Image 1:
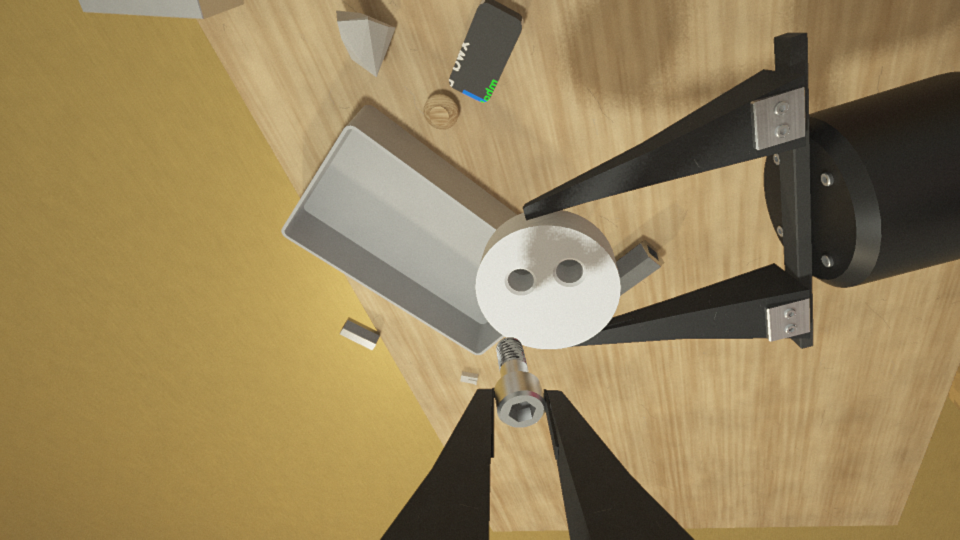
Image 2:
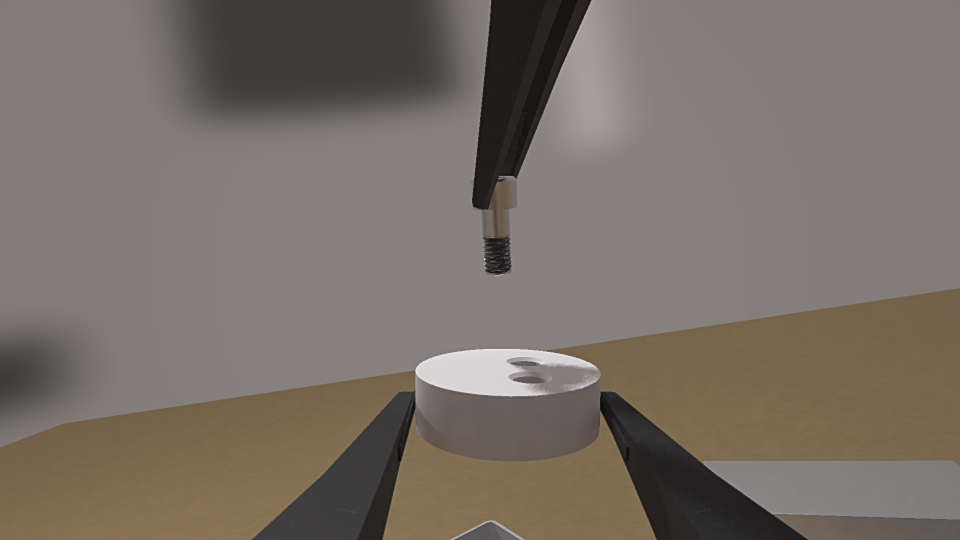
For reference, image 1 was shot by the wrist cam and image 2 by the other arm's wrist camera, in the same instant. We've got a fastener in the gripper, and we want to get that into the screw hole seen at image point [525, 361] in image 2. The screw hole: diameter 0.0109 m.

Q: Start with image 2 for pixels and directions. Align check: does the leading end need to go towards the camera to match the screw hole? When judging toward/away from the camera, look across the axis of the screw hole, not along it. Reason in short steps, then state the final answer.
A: Image 2: leading end at [498, 272], screw hole at [525, 361]
Image 1: leading end at [509, 347], screw hole at [520, 281]
Let g be the gap along the axis, d the offset away from image 2's camera, and s the offset to the right in image 2
s ≈ -9.8 mm
In image 2 it looks 30.5 mm out along the axis: 0.97 g + 0.23 d + 0.01 s = 30.5
In image 1 it looks -1.0 mm across the axis (right is positive): -0.95 d - 0.31 s = -1.0
Solving: g = 30.5 mm, d = 4.3 mm
Answer: Yes
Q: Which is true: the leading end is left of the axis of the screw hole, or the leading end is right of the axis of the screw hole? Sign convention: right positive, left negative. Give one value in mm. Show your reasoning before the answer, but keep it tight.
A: Leading end at [498, 272], screw hole at [525, 361]
Gap along the axis ≈ 30.4 mm
Pushed straight in, it lands at [497, 358]
Its miss has a component of 28.1 px left
Scale that way ≈ 2.88 px/mm
Offset = 28.1 / 2.88 = 9.8 mm
Answer: -9.8
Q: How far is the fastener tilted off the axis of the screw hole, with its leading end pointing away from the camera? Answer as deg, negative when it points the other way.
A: +12
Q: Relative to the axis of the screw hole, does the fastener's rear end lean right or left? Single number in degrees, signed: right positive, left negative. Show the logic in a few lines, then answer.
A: Leading end at [498, 272]
20 mm back along its center line: [495, 215]
If it were straight, that would be at [498, 214]
The difference has a component of 3.0 px left
At about 2.91 px/mm, that's 3.0 / 2.91 = 1.0 mm
Its rear end leans asin(1.0 / 20) = 3° that way, so its leading end points right
Answer: -3
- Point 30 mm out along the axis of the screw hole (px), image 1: [515, 323]
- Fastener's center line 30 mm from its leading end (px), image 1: [520, 405]
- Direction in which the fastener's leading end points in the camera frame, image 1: [-0.07, -0.48, 0.88]
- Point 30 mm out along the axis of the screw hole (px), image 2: [526, 274]
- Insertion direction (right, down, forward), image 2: [0.00, 1.00, 0.05]
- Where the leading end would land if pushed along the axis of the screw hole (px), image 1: [515, 303]
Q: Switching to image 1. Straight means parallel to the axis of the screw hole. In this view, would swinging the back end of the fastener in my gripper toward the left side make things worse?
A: No
